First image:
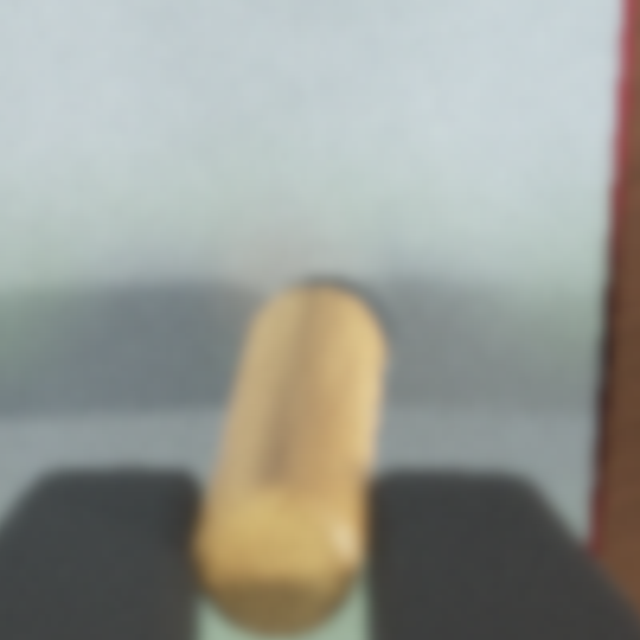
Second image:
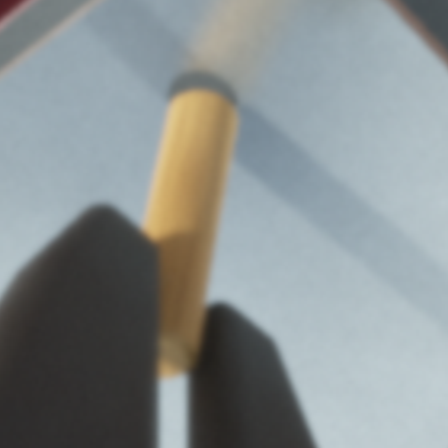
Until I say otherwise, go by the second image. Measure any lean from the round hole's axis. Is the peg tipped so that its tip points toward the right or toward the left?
Its tip points toward the left.

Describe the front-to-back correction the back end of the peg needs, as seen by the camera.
Leaning away from the camera

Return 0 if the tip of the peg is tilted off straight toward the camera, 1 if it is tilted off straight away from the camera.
1

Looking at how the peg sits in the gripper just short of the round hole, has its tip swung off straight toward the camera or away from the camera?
Its tip has swung 3° away from the camera.
